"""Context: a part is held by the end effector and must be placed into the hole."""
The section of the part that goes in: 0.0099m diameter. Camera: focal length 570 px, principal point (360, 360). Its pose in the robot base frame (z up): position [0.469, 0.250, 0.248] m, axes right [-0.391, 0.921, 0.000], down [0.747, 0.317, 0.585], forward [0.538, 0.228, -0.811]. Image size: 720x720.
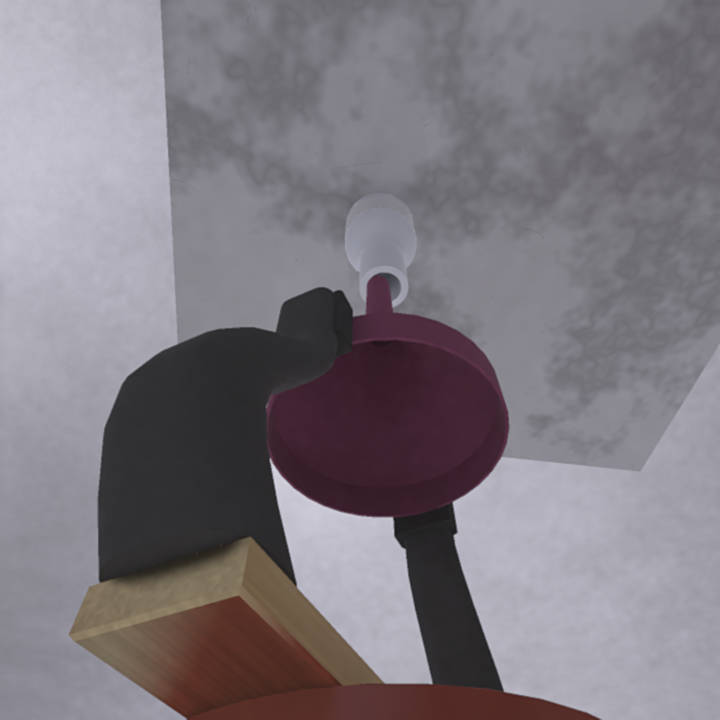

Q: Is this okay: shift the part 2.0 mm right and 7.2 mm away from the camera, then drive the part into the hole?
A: Yes. It's already straight, so go ahead.
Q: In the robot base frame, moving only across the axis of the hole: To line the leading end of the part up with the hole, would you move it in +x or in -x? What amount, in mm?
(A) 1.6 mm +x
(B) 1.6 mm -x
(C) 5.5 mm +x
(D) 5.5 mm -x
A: C
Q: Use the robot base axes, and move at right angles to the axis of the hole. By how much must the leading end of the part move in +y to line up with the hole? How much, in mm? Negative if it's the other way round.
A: 5.1
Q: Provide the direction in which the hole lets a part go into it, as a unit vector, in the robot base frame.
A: [0.00, 0.00, -1.00]
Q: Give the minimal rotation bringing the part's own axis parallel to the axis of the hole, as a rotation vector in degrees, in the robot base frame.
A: [0, 0, 0]
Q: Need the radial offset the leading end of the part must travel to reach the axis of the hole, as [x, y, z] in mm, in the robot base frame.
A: [5.5, 5.1, 0.0]
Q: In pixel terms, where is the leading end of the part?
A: (378, 285)
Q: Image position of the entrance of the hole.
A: (383, 288)
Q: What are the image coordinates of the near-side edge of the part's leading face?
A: (377, 275)
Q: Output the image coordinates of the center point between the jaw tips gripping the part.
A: (374, 411)
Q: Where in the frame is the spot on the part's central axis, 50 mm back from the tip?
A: (382, 371)
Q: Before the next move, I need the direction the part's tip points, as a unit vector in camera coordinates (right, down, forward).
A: [0.00, -0.58, 0.81]
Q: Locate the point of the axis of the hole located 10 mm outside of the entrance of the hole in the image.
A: (384, 301)
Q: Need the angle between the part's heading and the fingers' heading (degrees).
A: 0.0 degrees
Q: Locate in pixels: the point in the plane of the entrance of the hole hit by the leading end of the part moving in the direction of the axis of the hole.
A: (377, 271)
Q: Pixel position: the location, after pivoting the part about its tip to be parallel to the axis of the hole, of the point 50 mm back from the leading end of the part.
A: (382, 371)
